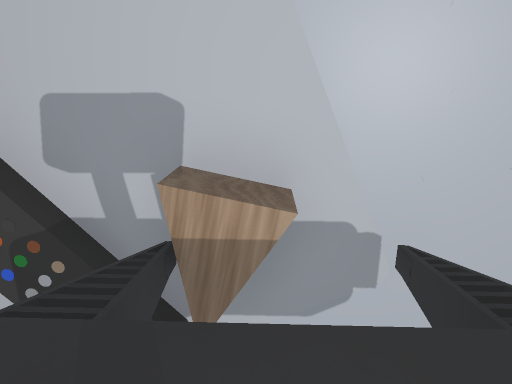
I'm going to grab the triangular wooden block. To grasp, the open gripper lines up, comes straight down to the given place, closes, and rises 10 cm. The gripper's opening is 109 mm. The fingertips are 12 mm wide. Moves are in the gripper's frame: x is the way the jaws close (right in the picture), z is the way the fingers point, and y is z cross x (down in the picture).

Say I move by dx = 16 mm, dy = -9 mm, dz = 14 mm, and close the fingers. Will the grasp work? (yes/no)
no

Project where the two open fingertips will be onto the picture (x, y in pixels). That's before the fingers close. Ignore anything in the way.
[211, 225] and [418, 228]

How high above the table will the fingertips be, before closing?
11 mm
